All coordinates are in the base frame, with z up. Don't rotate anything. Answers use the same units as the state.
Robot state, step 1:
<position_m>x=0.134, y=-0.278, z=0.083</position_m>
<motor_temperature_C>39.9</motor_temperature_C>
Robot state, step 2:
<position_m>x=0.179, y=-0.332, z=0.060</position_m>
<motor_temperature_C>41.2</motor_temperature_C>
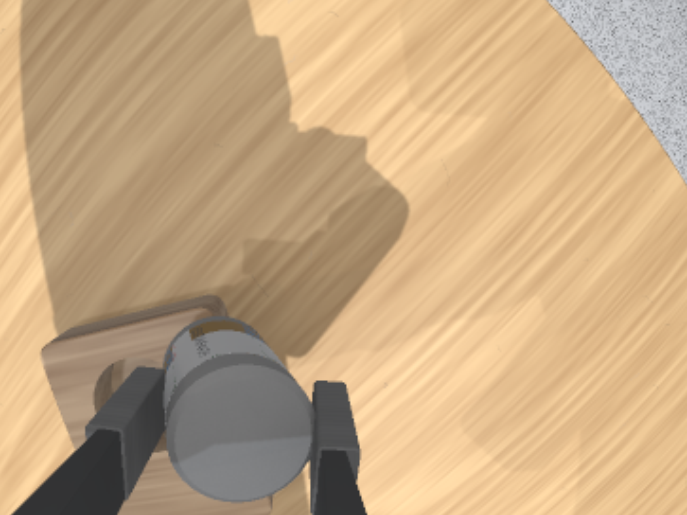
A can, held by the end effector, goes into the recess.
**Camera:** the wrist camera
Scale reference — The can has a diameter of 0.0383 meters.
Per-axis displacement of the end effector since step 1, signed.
x=0.045, y=-0.054, z=-0.023
